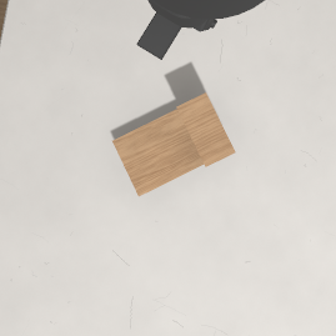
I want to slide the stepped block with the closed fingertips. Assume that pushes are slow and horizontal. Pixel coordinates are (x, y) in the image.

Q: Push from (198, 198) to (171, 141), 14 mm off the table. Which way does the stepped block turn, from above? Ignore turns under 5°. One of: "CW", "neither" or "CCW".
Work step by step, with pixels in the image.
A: In the image, it goes mostly up.
The center of mass is at (186, 138).
The push's line passes left of the center of mass.
Pushing up, left of the center of mass, turns it clockwise.
Answer: CW
